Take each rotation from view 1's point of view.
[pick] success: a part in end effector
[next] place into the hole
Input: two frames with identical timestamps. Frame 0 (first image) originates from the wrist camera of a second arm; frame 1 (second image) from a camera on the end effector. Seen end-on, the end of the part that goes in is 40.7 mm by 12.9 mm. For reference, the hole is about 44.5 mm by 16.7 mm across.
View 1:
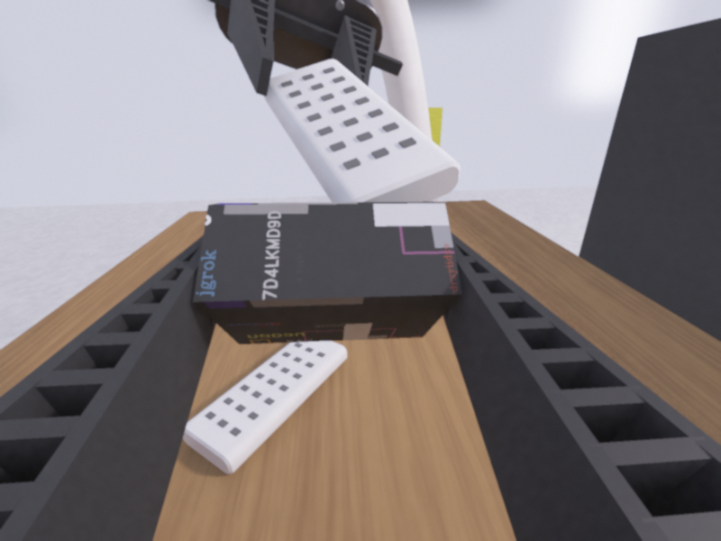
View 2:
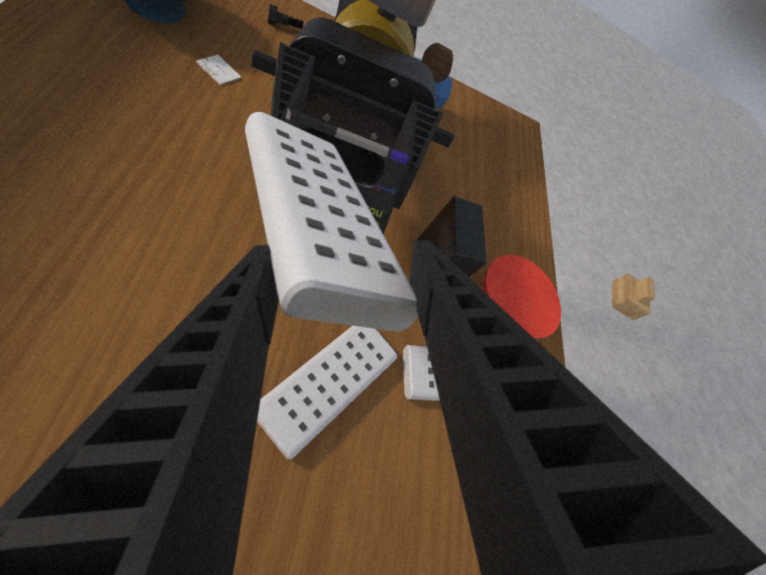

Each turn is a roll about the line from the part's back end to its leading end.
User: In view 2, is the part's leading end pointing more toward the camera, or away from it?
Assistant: Away
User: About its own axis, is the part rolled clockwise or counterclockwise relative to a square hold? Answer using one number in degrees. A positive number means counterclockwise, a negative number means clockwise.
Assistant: +30
